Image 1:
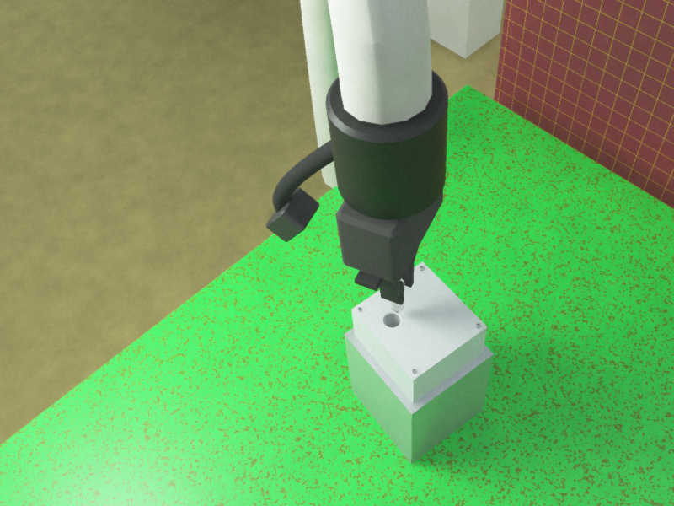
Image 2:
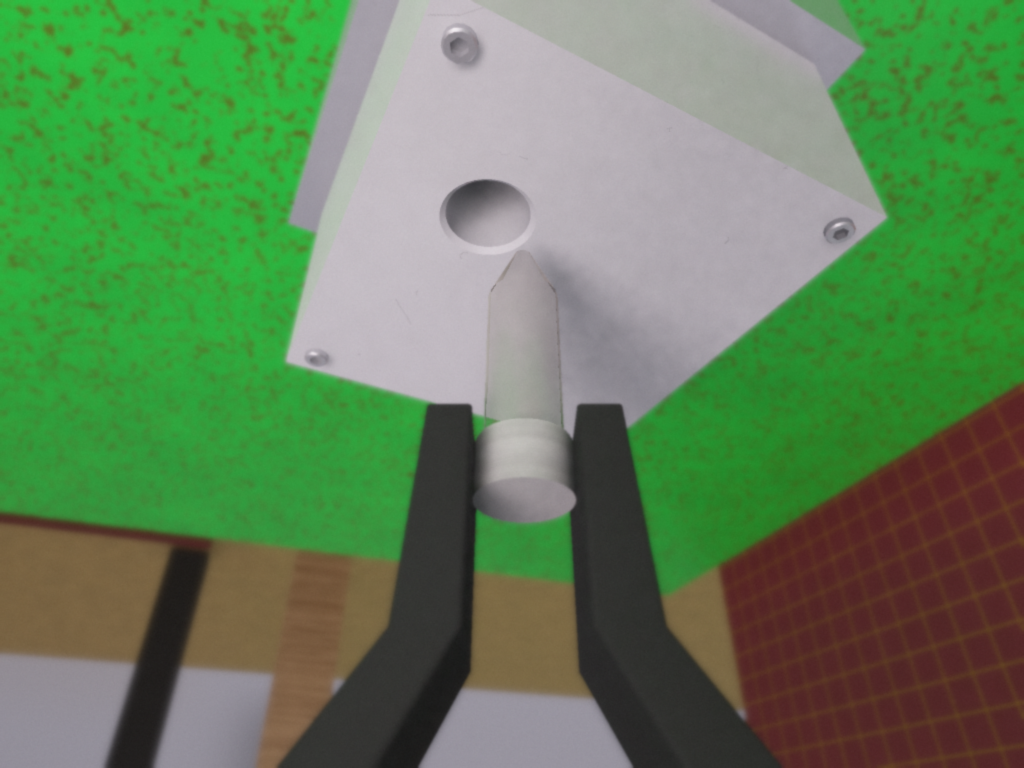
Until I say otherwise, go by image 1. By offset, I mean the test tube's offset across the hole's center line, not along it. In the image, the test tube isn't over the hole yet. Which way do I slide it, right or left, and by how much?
Left, 4.6 mm

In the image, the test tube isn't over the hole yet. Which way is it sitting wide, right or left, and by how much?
Right, 4.6 mm

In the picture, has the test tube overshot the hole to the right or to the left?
It has overshot to the right.

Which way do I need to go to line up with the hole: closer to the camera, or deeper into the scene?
Closer to the camera.

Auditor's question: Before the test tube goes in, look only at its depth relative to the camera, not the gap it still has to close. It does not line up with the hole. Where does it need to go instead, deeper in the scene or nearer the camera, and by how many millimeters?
Nearer the camera, 4.3 mm

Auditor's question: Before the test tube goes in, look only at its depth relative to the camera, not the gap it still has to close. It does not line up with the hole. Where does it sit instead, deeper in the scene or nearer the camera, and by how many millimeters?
Deeper in the scene, 4.3 mm
